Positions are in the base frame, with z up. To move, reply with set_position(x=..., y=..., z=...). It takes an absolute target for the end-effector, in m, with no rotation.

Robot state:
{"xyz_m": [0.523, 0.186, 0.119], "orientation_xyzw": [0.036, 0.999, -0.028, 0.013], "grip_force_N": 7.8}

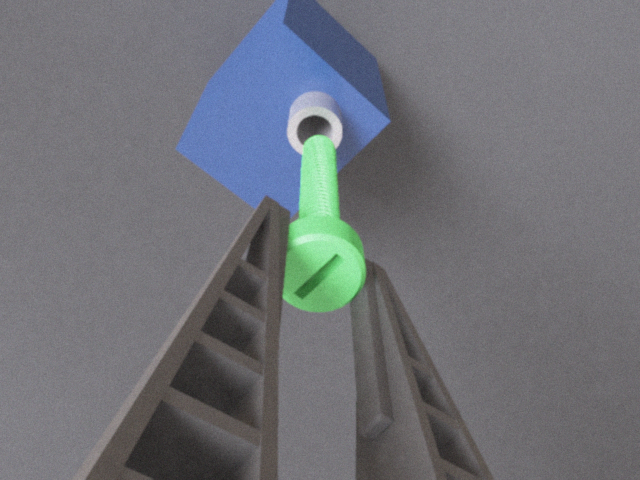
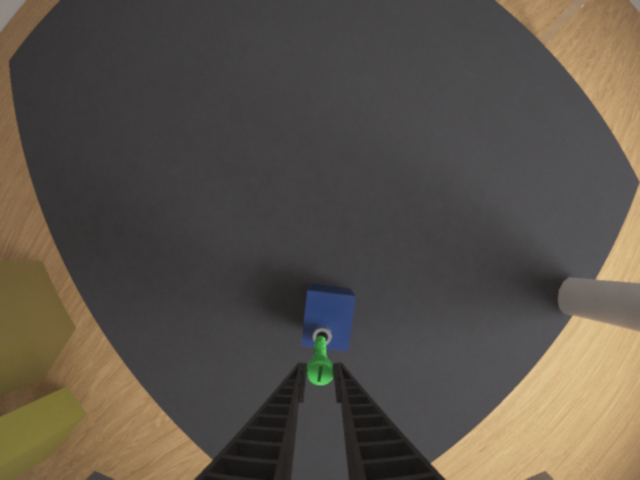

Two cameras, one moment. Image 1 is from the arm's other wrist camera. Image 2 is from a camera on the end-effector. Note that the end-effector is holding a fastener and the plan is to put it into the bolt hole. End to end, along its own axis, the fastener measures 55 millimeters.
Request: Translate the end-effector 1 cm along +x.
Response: set_position(x=0.533, y=0.186, z=0.119)
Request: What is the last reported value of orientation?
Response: [0.036, 0.999, -0.028, 0.013]
